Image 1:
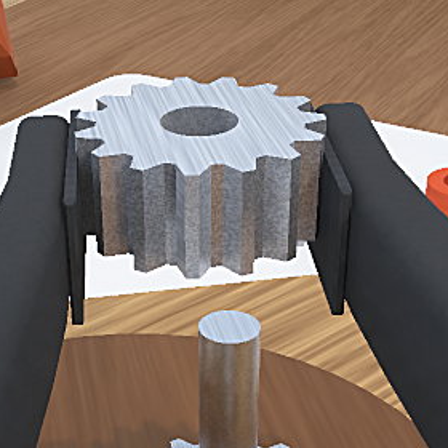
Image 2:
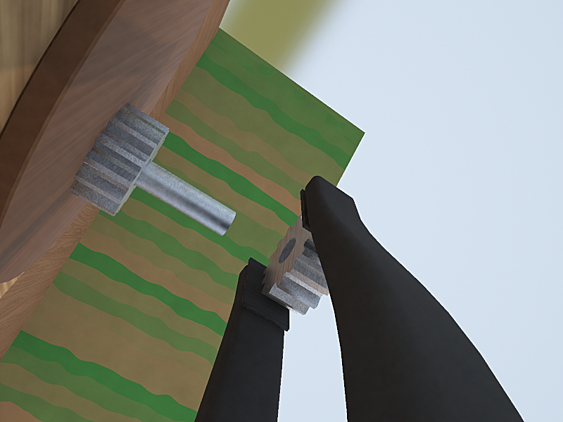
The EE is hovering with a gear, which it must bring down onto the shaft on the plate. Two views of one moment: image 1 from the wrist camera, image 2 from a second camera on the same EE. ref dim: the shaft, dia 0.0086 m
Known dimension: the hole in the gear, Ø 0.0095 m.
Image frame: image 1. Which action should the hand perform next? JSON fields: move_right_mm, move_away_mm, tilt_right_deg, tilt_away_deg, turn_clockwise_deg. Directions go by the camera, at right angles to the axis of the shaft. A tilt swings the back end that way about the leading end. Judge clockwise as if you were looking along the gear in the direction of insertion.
{"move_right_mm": 4.0, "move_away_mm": 4.4, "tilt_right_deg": 0, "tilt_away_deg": 2, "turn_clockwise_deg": 0}

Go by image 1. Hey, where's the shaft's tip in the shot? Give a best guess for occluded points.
(229, 326)

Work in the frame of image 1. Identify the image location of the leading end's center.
(199, 216)

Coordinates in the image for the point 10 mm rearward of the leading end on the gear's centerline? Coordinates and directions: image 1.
(199, 144)

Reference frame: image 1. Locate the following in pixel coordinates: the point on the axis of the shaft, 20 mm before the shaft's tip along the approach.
(230, 195)

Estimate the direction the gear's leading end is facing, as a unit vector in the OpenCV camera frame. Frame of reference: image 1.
[0.05, 0.88, 0.47]

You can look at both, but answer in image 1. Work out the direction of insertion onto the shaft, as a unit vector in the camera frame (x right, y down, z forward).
[0.04, 0.90, 0.44]

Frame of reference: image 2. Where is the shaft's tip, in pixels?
(228, 224)

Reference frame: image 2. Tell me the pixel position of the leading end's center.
(287, 250)

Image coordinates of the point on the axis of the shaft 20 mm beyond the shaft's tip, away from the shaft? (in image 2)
(281, 255)

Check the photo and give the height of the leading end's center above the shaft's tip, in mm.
19 mm

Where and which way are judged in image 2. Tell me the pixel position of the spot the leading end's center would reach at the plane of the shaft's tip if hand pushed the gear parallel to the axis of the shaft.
(235, 218)

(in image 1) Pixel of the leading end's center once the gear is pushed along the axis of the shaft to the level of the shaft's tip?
(199, 343)

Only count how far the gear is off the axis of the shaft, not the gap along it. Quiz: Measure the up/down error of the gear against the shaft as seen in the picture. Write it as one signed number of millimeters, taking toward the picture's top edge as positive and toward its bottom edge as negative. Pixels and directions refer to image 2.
+2 mm

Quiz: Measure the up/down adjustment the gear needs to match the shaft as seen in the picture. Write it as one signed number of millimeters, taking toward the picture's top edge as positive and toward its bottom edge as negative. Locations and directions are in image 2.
-2 mm
